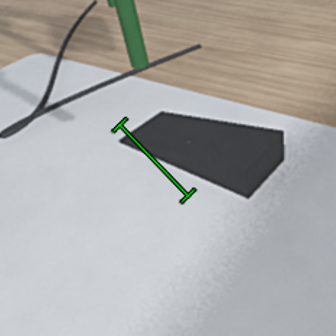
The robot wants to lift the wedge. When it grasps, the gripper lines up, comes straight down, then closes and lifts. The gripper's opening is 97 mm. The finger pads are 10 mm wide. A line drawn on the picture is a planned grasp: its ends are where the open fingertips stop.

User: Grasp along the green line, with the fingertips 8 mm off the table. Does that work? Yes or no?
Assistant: No
